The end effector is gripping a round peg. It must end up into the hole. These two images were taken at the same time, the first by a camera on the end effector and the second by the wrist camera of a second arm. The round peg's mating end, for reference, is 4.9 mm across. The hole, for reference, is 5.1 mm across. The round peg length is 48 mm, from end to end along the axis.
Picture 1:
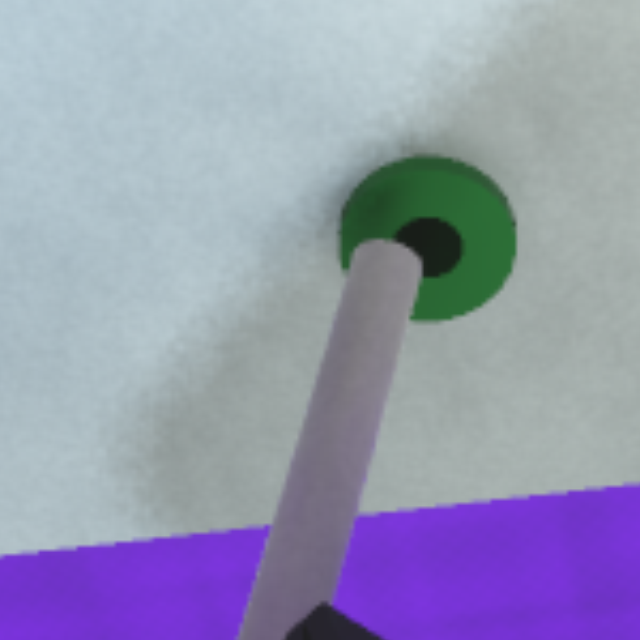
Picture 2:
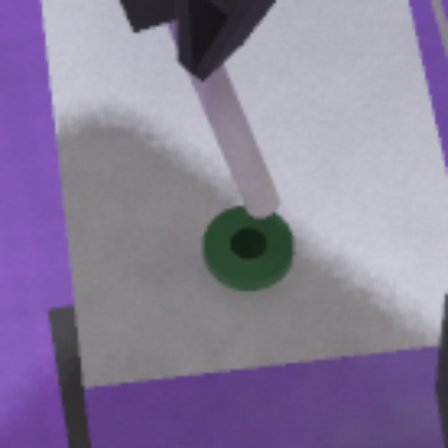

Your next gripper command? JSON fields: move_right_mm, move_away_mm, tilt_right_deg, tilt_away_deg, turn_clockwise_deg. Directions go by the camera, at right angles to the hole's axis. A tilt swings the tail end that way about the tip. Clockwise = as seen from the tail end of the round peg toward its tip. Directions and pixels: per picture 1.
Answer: {"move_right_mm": 2.8, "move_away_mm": 2.1, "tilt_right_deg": 13, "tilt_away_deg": -17, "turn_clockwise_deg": 0}
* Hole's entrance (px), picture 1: x=427, y=247
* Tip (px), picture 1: x=387, y=263
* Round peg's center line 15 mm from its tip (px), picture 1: x=337, y=440
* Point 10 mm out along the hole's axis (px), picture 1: x=429, y=326
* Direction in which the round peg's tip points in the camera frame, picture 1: [0.24, -0.73, 0.64]
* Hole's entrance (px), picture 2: x=248, y=243
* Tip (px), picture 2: x=263, y=204
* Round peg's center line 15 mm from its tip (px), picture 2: x=229, y=125
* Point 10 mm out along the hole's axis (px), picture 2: x=247, y=202
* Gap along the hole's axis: 5.4 mm
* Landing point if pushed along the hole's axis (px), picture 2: x=263, y=226
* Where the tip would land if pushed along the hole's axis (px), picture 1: x=387, y=223
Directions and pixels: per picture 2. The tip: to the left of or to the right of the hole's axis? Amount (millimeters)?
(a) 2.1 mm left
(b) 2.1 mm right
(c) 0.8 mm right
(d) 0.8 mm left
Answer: b
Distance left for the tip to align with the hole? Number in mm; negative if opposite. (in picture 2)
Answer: 2.1
